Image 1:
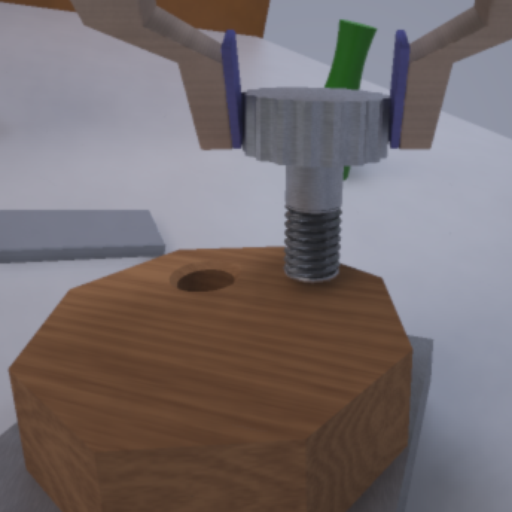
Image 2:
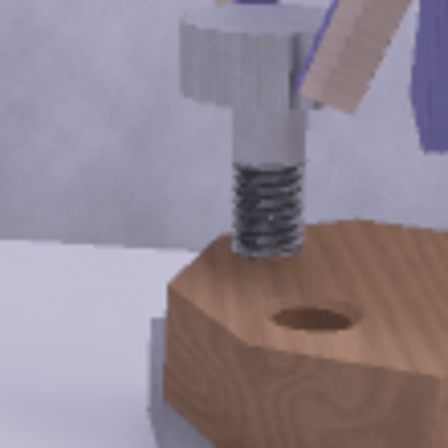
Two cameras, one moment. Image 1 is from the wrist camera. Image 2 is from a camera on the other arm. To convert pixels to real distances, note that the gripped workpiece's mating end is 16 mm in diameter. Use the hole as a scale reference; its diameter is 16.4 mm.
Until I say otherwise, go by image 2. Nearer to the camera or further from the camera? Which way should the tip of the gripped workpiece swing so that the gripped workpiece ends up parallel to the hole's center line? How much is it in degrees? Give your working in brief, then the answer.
If it were straight, the gripped workpiece would be seen about 72° from end-on
It's seen about 72° from end-on
Its tail end leans 72 - 72 = 0°
Answer: 0°
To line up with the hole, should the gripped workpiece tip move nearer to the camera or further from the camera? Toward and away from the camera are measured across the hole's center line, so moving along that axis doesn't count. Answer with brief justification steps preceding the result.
Image 2: tip at x=267, y=249, hole at x=312, y=312
Image 1: tip at x=311, y=272, hole at x=205, y=275
Let g be the gap along the axis, d the offset away from image 2's camera, and s the offset to the right in image 2
s ≈ -10.1 mm
In image 2 it looks 12.9 mm out along the axis: 0.94 g + 0.35 d + 0.01 s = 12.9
In image 1 it looks 29.2 mm across the axis (right is positive): 0.78 d - 0.63 s = 29.2
Solving: g = 2.9 mm, d = 29.3 mm
Answer: nearer
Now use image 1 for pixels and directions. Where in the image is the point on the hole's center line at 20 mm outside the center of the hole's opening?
x=201, y=210
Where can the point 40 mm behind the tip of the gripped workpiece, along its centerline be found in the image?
x=315, y=131
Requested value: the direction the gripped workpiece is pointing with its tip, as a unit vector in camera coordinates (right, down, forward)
[-0.03, 0.97, 0.25]
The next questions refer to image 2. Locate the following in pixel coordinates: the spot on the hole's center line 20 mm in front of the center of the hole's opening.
x=318, y=216
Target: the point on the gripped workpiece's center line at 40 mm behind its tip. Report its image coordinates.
x=270, y=65
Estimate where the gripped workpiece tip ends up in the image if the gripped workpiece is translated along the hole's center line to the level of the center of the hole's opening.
x=266, y=261
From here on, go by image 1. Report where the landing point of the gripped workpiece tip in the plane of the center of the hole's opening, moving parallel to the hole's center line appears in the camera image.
x=311, y=281
